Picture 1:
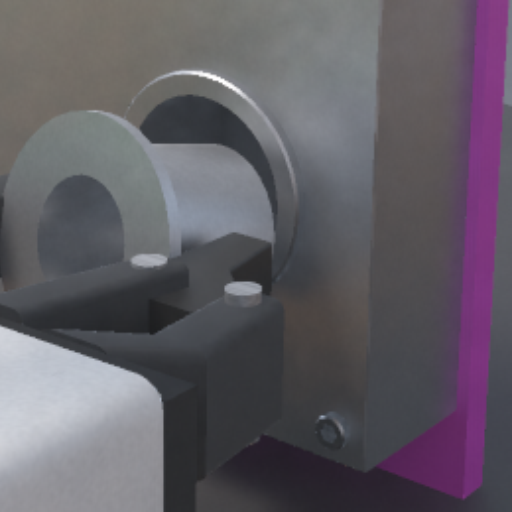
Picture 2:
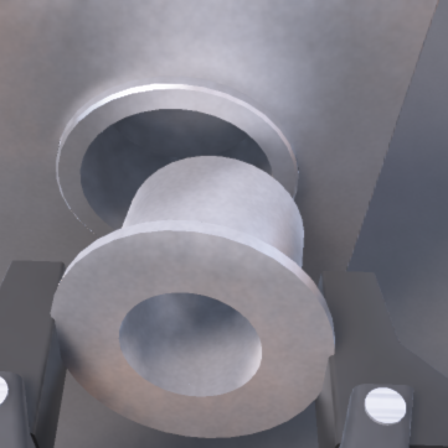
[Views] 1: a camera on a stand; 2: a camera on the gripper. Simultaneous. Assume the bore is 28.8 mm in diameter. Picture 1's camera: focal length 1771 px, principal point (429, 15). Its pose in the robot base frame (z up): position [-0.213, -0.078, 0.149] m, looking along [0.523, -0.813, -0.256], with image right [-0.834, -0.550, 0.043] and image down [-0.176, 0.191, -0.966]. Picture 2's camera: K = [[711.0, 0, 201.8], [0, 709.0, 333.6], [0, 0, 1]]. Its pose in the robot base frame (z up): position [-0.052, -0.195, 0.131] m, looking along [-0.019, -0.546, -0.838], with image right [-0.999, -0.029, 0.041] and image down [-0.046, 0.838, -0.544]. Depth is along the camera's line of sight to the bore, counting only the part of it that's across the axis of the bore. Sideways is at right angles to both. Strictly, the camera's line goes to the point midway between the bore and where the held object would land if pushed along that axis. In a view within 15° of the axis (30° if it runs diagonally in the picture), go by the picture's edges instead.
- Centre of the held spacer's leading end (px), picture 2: (215, 235)
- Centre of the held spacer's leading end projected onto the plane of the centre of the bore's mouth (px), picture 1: (233, 223)
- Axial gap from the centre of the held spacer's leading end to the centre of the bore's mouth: 5.5 mm
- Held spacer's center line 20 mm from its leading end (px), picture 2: (195, 324)
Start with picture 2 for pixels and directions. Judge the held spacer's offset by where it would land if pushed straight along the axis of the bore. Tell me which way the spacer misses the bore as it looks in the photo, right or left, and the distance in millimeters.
Right, 6.0 millimeters
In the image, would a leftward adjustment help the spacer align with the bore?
Yes
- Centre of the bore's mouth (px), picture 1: (202, 187)
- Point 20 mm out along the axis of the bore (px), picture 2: (169, 294)
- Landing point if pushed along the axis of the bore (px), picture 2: (215, 208)
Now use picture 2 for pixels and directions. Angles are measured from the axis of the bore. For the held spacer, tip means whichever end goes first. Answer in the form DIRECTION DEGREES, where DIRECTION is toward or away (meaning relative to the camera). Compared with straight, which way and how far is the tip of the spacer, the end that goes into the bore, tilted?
away 13
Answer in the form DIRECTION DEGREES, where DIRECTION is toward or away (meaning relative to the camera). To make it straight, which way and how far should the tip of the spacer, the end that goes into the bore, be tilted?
toward 13
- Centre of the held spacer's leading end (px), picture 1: (209, 233)
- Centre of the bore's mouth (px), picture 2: (177, 186)
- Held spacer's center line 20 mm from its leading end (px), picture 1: (104, 239)
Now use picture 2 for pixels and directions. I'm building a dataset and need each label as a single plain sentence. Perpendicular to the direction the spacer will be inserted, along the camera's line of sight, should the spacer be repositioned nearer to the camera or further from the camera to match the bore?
It should be repositioned nearer to the camera.
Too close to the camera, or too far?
Too far.
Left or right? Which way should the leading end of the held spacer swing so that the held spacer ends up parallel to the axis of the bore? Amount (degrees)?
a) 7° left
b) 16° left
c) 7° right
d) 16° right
a
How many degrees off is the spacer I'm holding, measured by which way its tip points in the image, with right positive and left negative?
7°
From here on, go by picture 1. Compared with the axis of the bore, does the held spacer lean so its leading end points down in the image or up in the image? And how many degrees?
Down, 15°
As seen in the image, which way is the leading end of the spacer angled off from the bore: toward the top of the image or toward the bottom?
bottom
